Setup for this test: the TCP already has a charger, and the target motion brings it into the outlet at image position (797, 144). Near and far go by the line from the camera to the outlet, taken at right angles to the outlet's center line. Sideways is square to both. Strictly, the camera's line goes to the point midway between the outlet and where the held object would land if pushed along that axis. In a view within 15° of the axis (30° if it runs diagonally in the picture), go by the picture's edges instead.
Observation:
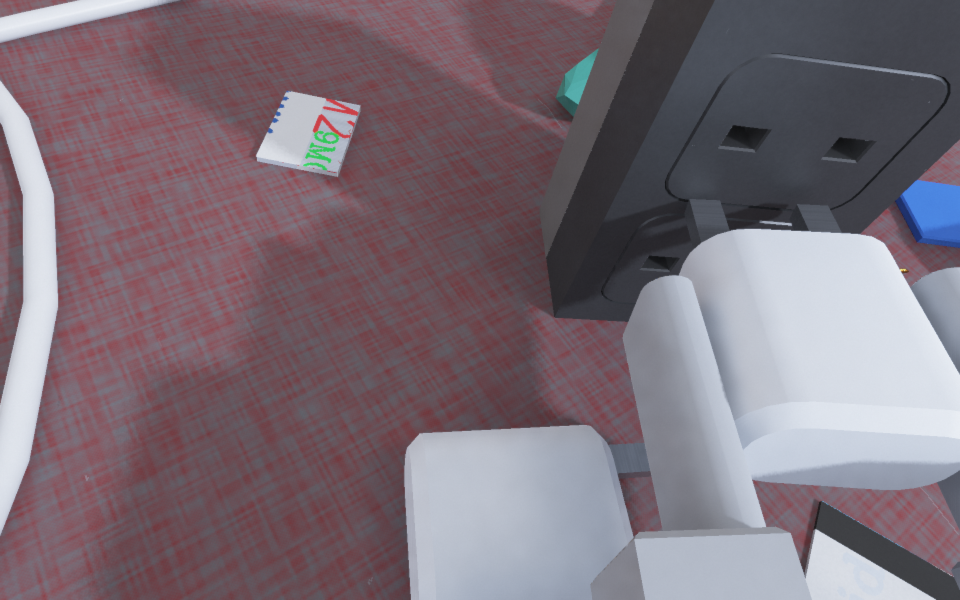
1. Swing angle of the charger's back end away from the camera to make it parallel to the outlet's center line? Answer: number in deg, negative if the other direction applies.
+10
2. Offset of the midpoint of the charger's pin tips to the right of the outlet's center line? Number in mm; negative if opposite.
-11.5
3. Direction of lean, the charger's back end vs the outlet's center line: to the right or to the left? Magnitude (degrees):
0°
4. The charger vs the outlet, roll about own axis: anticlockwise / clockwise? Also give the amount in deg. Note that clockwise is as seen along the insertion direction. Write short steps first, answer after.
Across its tip, its midline runs from (686, 204) to (823, 211)
Matched to the outlet, that would run from (690, 196) to (817, 219)
So it's rolled about 9° anticlockwise
=> Anticlockwise, 9°
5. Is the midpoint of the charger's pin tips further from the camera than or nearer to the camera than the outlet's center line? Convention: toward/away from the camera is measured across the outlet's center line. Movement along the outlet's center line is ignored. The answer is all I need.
Further
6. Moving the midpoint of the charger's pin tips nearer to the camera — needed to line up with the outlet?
Yes
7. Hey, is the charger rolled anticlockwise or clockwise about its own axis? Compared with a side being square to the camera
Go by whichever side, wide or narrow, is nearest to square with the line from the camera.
Clockwise
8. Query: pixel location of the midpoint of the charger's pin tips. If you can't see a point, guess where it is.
(754, 208)
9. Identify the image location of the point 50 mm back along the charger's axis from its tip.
(832, 414)
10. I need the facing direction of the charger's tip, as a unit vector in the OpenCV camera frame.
[0.07, -0.74, 0.66]
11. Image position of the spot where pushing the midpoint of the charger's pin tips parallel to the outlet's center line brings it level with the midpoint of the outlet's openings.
(751, 201)
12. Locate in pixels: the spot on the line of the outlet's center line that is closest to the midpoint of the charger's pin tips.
(800, 151)
